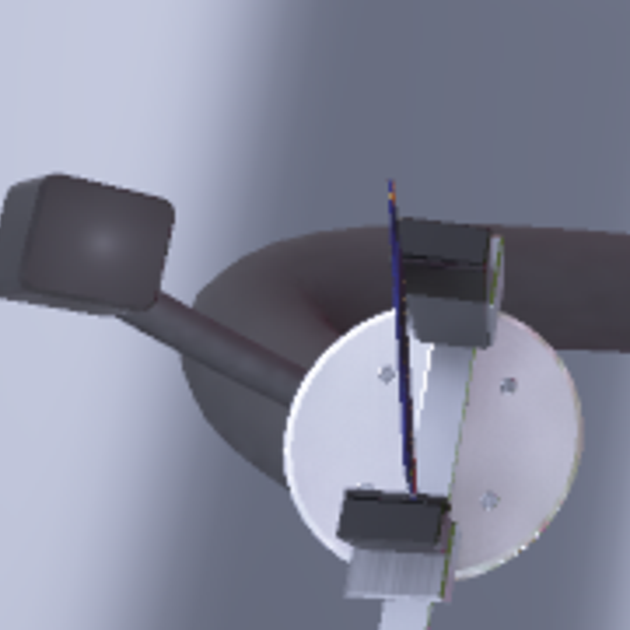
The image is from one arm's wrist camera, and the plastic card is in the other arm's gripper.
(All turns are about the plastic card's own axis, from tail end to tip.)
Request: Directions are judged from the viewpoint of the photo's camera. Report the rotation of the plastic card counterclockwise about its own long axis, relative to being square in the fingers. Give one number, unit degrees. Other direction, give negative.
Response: 13

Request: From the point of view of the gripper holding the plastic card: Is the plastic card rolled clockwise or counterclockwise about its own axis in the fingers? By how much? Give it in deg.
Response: Clockwise, 13°

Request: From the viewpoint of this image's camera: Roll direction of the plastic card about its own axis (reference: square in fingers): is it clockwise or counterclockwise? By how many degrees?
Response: Counterclockwise, 13°

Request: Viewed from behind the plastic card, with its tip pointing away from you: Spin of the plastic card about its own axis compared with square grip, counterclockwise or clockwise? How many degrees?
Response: Clockwise, 13°
